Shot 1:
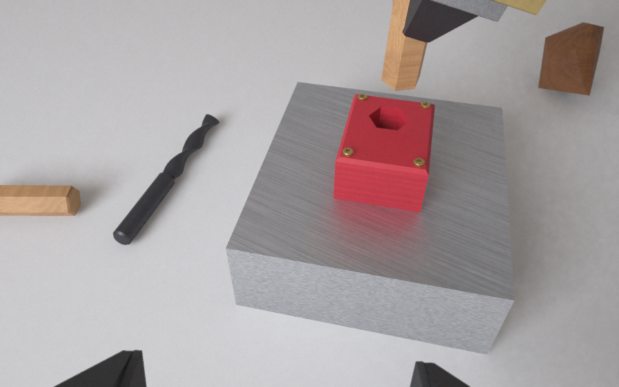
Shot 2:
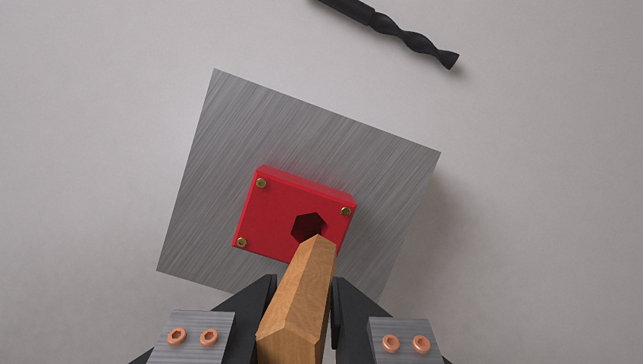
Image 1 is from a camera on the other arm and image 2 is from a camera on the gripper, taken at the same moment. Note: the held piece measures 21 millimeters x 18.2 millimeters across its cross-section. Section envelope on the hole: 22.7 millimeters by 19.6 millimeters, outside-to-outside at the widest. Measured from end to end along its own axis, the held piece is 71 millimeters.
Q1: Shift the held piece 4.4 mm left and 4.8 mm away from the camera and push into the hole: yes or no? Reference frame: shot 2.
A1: No. That move goes the wrong way. Tilt the held piece's back end 9 degrees right, pivoting on its leading end. Roll it 21 degrees clockwise, as seen from its back end. Move the held piece 4.4 mm left and 4.8 mm towards the camera. Then slide it straight in.
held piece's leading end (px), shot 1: (400, 79)
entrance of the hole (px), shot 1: (389, 118)
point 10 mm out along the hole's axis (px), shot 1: (391, 103)
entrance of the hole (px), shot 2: (309, 230)
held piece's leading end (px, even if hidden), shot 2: (318, 253)
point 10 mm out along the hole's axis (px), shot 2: (309, 236)
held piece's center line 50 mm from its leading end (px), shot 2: (300, 311)
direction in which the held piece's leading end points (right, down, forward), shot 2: [0.11, -0.16, 0.98]
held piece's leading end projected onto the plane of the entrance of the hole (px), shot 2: (317, 237)
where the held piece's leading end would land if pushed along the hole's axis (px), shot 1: (395, 112)
